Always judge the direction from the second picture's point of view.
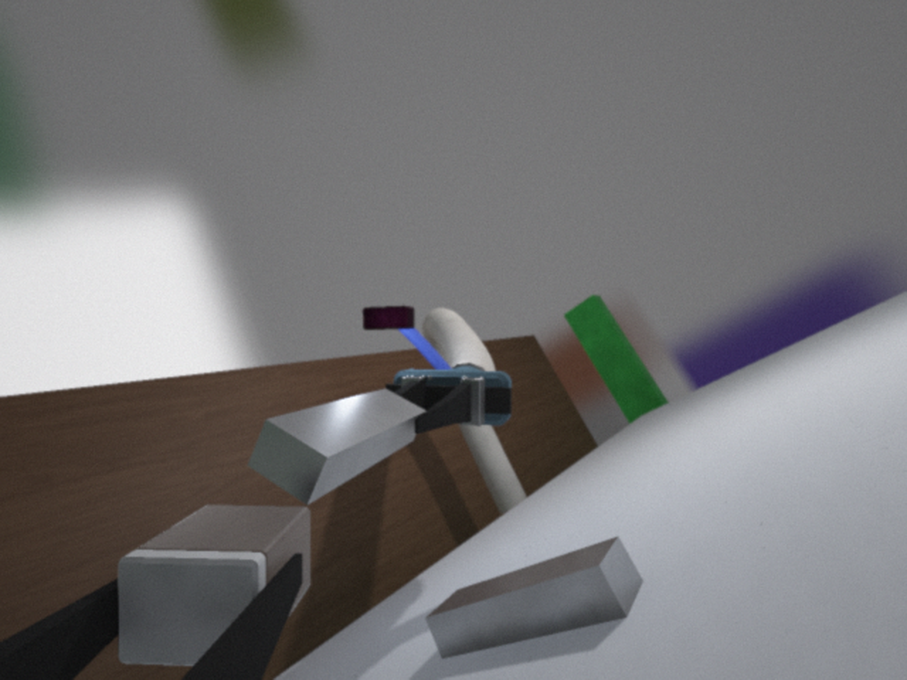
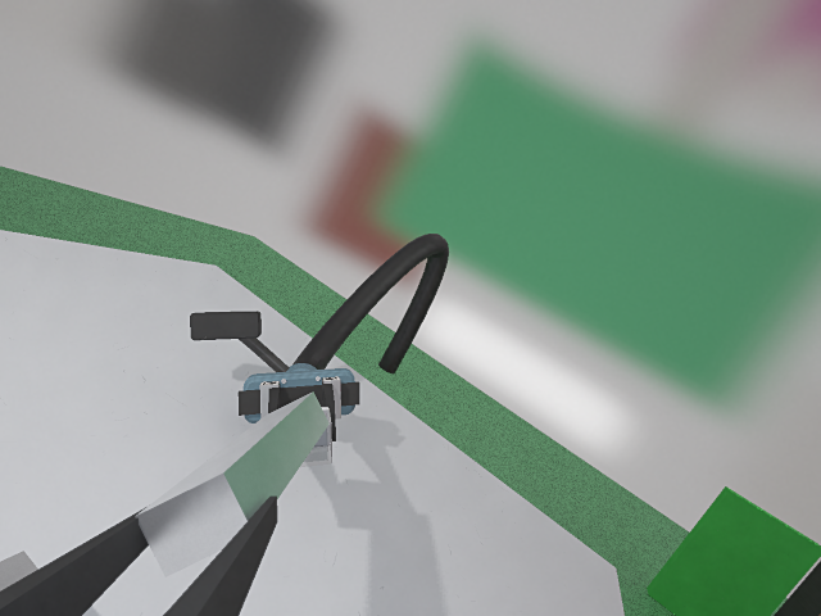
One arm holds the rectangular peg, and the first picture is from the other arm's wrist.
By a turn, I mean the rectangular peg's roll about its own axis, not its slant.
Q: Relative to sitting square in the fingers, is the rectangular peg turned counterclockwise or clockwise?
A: counterclockwise
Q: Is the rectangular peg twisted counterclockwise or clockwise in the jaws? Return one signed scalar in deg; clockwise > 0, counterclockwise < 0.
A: -25
